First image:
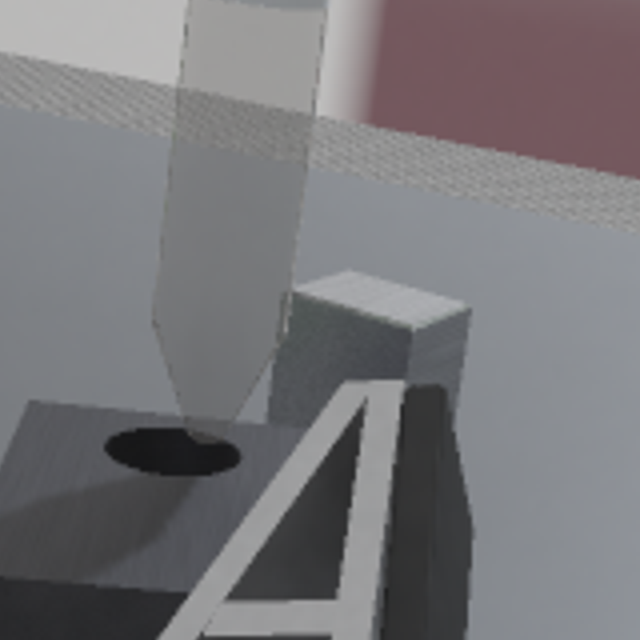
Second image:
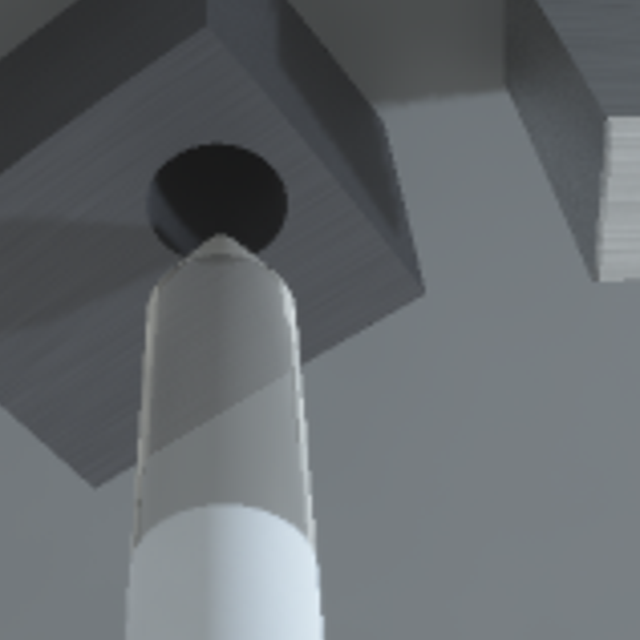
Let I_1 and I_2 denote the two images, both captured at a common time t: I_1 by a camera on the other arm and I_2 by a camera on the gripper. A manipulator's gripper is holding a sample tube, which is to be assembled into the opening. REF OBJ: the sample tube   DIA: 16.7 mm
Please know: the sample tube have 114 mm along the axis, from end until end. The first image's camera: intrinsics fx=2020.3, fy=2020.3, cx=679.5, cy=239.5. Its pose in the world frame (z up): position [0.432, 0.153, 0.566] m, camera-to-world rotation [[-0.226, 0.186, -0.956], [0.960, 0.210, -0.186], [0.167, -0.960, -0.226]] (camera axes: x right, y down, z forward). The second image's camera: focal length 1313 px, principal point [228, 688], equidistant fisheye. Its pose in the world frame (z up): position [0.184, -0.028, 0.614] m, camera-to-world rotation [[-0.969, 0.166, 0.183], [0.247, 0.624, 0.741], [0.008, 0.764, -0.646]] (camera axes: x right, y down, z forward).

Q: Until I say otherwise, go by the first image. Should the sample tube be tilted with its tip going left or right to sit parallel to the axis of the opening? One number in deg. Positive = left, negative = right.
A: 0.0

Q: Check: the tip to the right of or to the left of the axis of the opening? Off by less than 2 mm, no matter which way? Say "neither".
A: Right

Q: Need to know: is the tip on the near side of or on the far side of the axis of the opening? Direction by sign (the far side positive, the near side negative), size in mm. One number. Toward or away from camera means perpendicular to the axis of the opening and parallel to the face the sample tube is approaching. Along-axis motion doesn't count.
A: -2.5
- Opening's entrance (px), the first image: [173, 451]
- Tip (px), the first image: [206, 437]
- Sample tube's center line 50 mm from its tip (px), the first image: [252, 53]
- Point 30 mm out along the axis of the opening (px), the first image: [199, 227]
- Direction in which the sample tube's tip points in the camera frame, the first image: [-0.17, 0.96, 0.23]
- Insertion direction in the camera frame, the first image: [-0.17, 0.96, 0.23]
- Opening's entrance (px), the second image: [216, 205]
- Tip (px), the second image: [220, 249]
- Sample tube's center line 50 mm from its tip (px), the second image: [223, 521]
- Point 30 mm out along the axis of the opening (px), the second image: [217, 341]
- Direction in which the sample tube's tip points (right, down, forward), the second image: [-0.01, -0.76, 0.65]
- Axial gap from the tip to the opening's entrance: 3.2 mm
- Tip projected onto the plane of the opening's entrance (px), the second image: [220, 237]
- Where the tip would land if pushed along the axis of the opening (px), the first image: [203, 461]

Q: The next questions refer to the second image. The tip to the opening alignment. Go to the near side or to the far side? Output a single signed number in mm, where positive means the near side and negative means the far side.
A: +4.6
